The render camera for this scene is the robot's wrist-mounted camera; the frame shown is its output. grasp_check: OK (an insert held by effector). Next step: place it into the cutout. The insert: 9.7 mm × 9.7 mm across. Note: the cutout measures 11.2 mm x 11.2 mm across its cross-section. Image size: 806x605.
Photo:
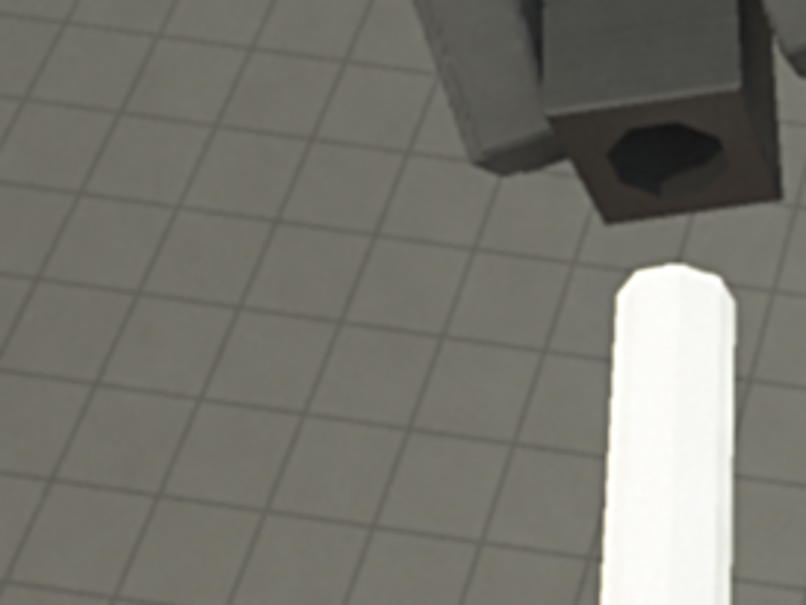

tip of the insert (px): [676, 293]
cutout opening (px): [669, 160]
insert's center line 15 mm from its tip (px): [672, 431]
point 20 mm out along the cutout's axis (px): [673, 331]
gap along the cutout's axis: 15 mm
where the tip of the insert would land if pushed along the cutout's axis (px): [673, 169]
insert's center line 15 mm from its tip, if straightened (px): [680, 431]
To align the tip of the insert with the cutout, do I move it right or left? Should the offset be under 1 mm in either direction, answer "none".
none
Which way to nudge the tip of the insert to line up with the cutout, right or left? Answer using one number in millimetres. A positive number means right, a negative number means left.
0
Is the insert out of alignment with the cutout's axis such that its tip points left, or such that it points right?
right
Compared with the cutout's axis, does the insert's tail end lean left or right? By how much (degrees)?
3° left
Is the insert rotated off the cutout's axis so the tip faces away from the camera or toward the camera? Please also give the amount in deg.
0°
